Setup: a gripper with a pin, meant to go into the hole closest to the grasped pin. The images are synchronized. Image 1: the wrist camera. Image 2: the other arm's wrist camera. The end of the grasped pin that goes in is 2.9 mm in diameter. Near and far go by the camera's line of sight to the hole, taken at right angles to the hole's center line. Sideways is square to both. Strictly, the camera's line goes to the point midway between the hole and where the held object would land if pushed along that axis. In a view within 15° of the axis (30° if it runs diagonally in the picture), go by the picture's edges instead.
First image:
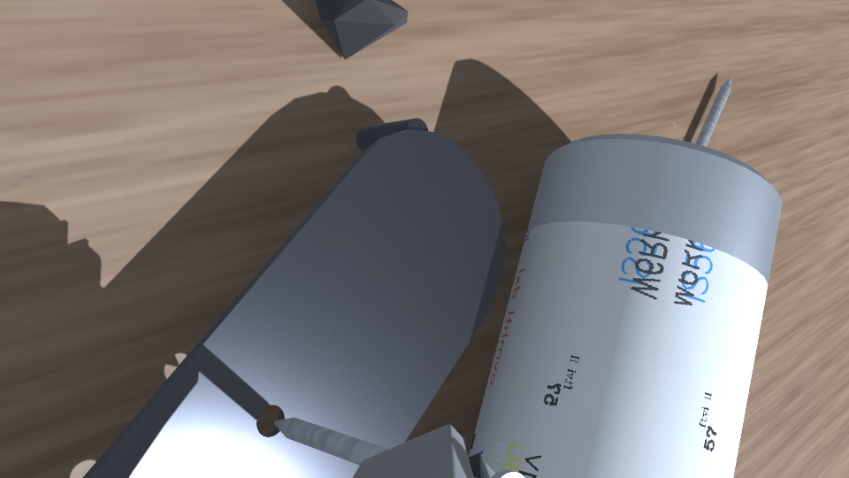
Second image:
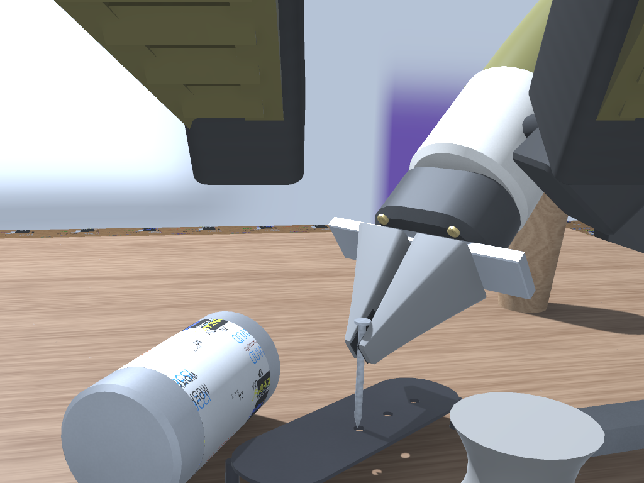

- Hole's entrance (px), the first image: (270, 420)
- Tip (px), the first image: (275, 422)
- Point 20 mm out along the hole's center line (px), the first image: (356, 451)
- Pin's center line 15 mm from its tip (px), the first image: (337, 444)
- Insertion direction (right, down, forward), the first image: [-0.67, -0.01, 0.74]
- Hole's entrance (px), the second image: (359, 428)
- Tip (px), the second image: (357, 427)
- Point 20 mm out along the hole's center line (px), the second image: (361, 380)
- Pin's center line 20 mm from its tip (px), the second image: (359, 379)
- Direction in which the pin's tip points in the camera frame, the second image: [-0.03, 0.98, 0.22]
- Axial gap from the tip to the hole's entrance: 0.2 mm
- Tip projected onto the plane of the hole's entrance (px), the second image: (357, 428)
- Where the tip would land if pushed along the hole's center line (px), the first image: (274, 422)

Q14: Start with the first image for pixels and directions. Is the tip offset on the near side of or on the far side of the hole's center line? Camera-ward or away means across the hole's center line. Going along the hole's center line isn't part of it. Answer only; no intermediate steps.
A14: Far side

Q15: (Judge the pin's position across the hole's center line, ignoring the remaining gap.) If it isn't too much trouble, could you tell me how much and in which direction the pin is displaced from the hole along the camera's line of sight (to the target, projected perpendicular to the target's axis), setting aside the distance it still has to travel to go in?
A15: 0.7 mm away from the camera

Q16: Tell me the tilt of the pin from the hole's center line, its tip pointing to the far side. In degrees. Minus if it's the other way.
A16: 0

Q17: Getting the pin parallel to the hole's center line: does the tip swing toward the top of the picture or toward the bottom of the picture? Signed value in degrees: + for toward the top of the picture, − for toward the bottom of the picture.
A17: 0
